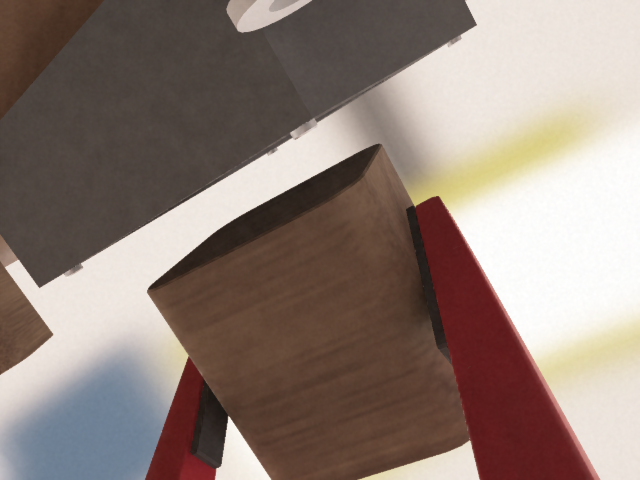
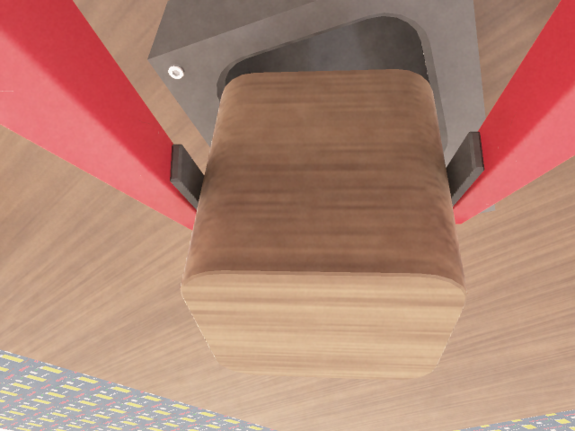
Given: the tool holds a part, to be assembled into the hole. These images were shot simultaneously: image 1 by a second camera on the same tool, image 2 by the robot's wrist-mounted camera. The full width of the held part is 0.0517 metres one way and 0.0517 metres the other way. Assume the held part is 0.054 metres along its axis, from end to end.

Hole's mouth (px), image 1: (257, 156)
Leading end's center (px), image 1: (272, 209)
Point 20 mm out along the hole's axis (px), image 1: (304, 233)
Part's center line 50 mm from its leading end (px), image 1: (377, 387)
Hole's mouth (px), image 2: (336, 121)
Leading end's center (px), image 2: (326, 148)
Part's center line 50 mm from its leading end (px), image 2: (322, 318)
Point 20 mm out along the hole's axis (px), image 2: (338, 172)
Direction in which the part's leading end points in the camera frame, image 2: [0.06, -0.80, 0.59]
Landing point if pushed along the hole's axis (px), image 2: (325, 119)
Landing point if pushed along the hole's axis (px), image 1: (244, 164)

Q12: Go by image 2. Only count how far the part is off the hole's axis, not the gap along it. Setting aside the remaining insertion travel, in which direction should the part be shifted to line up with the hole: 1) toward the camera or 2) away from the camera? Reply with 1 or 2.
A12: 2

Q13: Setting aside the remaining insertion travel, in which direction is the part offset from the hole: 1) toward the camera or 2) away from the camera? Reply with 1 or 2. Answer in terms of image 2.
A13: 1

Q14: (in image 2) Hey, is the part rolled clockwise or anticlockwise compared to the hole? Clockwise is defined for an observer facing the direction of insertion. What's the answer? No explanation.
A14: Clockwise

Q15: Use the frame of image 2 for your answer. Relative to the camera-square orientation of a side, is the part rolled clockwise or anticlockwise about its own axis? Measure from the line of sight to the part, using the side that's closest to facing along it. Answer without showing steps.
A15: Anticlockwise

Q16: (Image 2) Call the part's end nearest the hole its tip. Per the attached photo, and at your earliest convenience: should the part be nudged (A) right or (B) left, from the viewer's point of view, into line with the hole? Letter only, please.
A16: A

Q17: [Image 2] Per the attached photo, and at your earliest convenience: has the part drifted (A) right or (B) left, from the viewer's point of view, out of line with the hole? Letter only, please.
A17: B

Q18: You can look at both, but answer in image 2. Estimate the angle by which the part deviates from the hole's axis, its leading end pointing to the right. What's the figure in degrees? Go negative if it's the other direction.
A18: 1

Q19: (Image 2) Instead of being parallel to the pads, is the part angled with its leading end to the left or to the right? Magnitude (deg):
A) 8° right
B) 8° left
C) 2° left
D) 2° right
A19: D

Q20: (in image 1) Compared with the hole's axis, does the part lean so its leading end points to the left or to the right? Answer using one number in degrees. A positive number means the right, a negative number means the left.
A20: 1

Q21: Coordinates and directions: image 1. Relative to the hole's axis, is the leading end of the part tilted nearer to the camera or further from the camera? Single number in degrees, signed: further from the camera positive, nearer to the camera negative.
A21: -1

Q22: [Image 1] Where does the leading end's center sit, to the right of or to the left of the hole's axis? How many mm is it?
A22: Left, 3.2 mm
